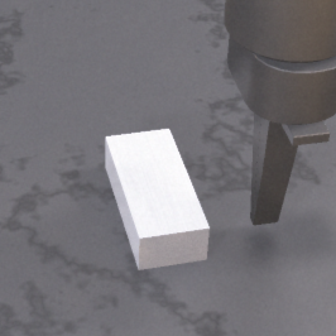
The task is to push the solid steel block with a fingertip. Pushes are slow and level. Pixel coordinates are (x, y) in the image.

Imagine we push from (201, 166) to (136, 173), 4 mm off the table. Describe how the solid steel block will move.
It slides, and turns counterclockwise by about 30° (seen from above).
